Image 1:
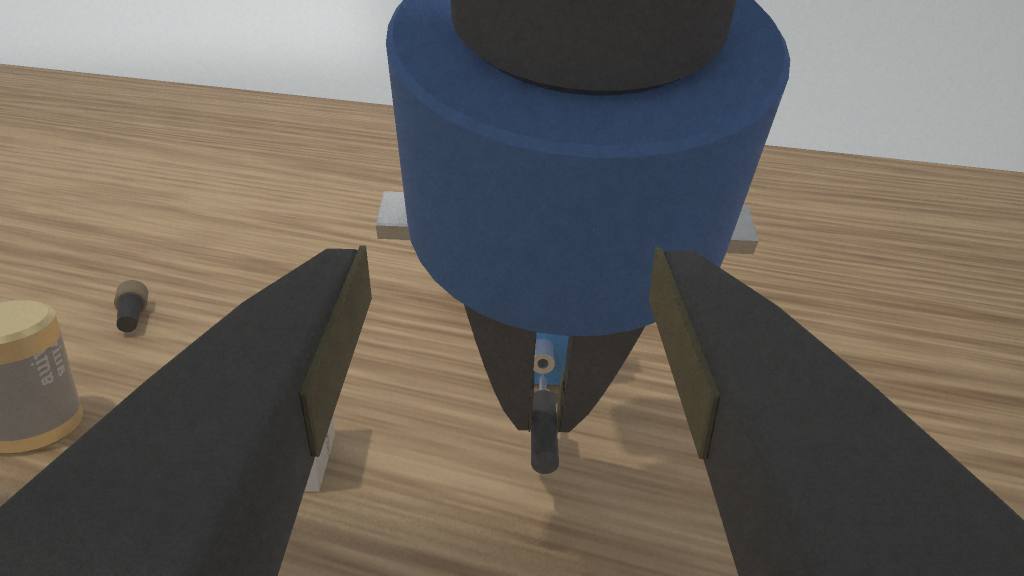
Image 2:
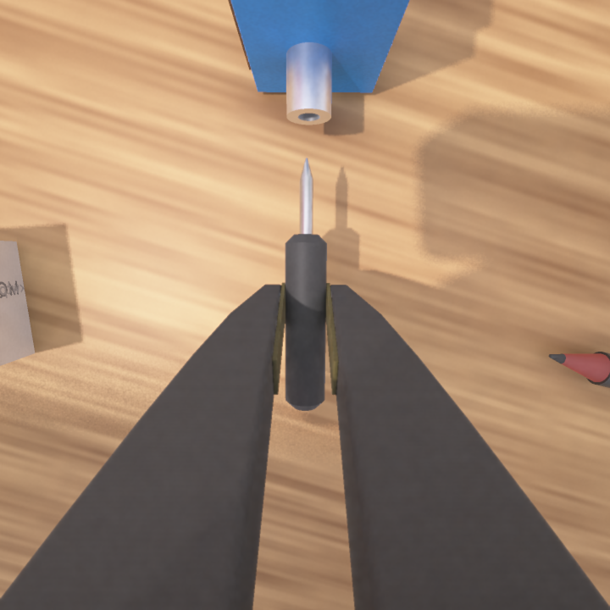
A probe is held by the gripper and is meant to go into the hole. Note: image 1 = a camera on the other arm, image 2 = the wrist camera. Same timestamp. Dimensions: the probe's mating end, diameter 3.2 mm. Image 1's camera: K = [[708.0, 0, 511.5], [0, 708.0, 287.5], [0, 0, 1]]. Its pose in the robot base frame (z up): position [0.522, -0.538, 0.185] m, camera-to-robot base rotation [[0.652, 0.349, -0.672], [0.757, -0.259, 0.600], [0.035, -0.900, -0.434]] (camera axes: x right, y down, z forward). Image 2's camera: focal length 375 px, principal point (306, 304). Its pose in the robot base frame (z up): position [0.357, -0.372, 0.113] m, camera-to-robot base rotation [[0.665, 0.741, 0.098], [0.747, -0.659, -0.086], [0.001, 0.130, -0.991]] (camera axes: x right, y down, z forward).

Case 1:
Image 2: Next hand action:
It's lined up and straight, so slide it straight in.
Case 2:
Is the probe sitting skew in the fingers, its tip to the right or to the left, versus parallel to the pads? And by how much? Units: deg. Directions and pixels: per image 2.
0°
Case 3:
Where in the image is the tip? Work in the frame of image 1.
(542, 374)
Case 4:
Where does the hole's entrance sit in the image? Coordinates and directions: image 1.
(543, 363)
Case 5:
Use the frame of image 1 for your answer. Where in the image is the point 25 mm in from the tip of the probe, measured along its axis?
(543, 408)
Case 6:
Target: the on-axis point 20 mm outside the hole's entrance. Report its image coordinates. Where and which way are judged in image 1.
(543, 389)
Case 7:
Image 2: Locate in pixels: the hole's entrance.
(308, 117)
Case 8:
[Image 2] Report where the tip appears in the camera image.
(306, 158)
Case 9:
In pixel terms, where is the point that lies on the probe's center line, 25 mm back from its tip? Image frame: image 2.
(305, 267)
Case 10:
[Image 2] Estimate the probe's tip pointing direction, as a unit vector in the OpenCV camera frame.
[0.01, -0.99, -0.13]
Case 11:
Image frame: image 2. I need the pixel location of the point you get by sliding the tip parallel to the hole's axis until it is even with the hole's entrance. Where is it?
(306, 116)
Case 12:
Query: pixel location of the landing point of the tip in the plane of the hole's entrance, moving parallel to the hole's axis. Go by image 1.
(541, 362)
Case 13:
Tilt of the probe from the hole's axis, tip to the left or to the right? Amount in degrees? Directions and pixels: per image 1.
0°
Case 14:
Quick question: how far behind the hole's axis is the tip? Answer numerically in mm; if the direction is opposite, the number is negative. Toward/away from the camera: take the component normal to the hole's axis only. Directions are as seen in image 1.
-0.6
